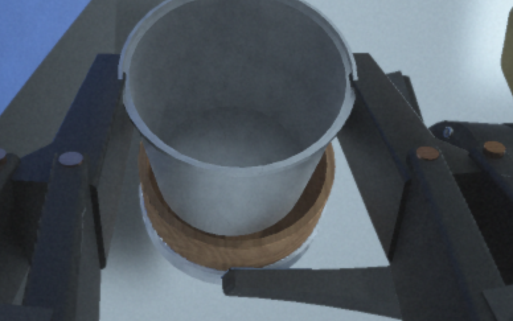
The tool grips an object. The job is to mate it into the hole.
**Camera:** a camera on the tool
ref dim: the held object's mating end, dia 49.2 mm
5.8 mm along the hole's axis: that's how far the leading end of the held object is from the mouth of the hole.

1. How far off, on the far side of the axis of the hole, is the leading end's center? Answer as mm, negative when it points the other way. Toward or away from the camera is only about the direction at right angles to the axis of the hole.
-7
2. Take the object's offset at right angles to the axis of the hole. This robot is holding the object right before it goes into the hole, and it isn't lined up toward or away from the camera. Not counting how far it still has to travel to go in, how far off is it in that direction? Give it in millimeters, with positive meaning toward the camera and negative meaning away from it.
+7 mm
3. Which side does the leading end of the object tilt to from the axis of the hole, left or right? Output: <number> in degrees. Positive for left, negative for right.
-1
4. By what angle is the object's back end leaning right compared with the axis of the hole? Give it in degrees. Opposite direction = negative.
-1
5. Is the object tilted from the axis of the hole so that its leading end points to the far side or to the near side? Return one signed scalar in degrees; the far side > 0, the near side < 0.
0
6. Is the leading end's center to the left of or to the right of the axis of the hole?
left
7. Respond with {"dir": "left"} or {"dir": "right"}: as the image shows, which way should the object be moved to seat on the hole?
{"dir": "right"}
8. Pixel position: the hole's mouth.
(237, 156)
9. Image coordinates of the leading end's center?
(231, 166)
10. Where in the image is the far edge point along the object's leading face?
(237, 106)
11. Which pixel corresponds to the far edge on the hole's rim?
(244, 85)
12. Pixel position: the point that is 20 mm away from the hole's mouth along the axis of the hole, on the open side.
(241, 125)
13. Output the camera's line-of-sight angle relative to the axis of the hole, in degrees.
30
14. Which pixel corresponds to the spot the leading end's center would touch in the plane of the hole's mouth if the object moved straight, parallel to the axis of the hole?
(230, 174)
